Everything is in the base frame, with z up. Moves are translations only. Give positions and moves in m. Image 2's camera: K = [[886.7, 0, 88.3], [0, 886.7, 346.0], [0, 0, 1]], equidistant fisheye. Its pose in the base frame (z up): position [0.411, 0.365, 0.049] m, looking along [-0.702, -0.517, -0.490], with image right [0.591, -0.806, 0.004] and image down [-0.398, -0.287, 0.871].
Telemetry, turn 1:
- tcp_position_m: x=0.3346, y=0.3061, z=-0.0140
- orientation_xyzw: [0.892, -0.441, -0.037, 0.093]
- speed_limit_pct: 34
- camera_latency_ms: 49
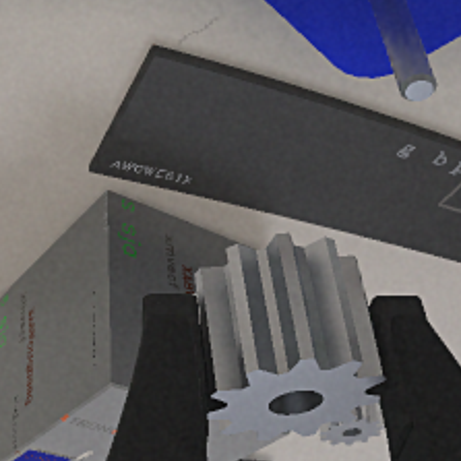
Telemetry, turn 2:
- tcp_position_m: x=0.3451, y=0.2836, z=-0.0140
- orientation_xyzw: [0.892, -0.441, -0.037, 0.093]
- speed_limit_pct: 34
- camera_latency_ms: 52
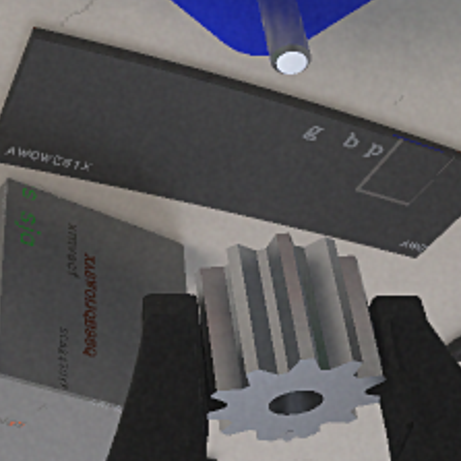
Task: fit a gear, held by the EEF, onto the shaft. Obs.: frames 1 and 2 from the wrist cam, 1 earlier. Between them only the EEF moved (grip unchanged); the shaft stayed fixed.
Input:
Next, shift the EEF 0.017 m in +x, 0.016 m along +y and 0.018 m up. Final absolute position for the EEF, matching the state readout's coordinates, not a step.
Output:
x=0.3621, y=0.2996, z=0.0040
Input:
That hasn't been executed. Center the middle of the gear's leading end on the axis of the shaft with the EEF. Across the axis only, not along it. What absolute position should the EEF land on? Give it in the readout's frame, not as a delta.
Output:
x=0.3519, y=0.2784, z=-0.0140
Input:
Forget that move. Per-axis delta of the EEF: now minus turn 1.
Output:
x=0.0105, y=-0.0225, z=0.0000
